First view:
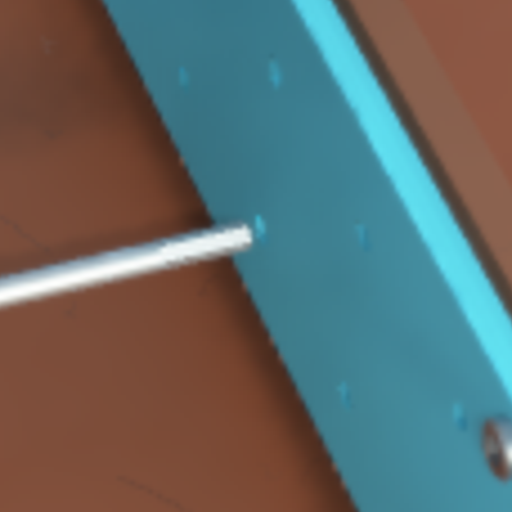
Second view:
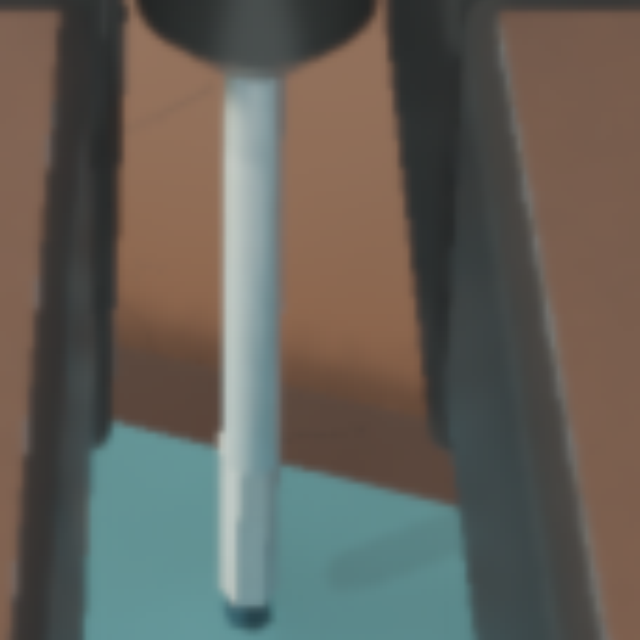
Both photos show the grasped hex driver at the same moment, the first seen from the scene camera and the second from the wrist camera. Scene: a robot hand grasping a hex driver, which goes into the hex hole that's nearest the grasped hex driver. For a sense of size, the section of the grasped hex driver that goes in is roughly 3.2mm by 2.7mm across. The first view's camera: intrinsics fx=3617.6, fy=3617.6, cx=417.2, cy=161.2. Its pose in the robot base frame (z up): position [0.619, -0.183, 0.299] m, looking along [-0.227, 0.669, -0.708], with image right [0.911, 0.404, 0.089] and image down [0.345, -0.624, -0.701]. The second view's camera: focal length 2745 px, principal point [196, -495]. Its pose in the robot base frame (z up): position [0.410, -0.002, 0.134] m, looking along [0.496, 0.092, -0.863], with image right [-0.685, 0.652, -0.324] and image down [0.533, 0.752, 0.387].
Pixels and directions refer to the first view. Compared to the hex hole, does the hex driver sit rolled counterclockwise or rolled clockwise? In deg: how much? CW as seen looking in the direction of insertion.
Can't tell exactly from this view: somewhere between 14° counterclockwise and 43° counterclockwise. I'd look again from closer, or from another side.
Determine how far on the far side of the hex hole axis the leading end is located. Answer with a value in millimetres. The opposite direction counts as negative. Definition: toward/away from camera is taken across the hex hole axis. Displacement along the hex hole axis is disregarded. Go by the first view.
0
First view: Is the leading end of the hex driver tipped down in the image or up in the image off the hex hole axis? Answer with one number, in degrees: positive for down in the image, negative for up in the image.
0
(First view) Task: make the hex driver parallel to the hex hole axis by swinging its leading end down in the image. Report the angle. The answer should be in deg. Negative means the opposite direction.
0
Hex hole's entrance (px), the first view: [261, 231]
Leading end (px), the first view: [247, 234]
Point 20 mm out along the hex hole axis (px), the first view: [81, 273]
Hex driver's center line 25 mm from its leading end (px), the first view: [20, 288]
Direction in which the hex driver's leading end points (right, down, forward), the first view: [0.92, -0.21, 0.33]
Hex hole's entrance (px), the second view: [249, 610]
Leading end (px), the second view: [249, 589]
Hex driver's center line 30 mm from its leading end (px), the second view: [254, 160]
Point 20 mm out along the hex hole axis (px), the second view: [252, 334]
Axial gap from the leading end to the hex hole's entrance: 2 mm
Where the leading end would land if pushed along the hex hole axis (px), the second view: [249, 610]
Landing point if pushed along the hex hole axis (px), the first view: [261, 231]
